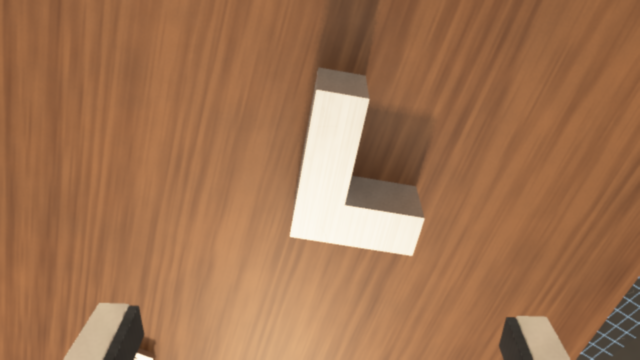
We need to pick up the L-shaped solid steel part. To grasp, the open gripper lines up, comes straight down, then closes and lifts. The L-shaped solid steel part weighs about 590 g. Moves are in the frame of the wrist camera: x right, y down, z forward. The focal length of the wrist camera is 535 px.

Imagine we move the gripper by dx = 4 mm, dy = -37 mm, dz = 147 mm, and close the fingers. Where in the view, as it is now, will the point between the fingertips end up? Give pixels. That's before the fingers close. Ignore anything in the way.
[329, 171]

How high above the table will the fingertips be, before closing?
7 mm

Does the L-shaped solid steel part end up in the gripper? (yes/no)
yes

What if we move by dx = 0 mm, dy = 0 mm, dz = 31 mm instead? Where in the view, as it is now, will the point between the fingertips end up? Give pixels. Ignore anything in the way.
[321, 295]
